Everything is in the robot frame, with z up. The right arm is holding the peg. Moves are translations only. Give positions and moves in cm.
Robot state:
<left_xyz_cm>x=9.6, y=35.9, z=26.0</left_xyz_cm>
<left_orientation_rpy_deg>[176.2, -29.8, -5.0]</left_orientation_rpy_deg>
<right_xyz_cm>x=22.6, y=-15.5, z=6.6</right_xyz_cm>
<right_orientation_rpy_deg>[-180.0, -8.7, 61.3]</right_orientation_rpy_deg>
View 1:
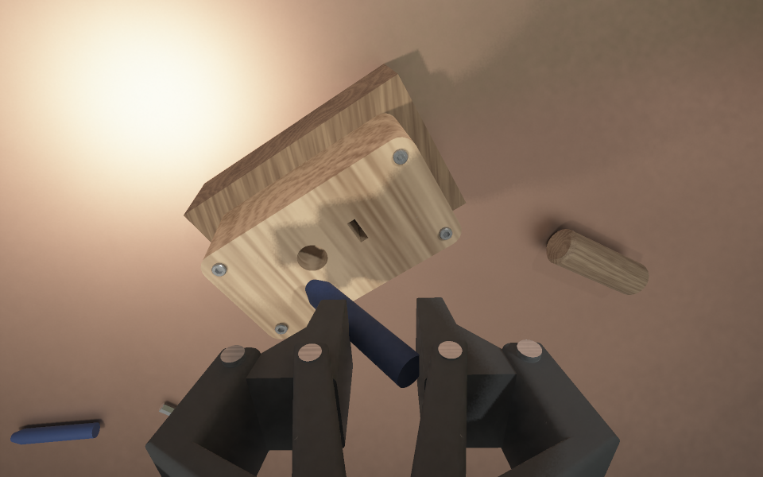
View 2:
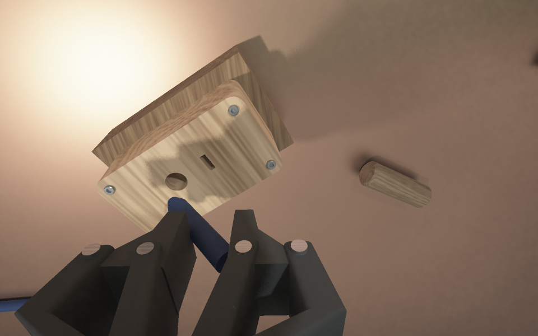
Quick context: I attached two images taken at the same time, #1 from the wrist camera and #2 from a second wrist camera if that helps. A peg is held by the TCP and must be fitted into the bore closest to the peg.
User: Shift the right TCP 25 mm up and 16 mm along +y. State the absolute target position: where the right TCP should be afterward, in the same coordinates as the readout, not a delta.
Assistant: x=22.6, y=-13.9, z=9.1
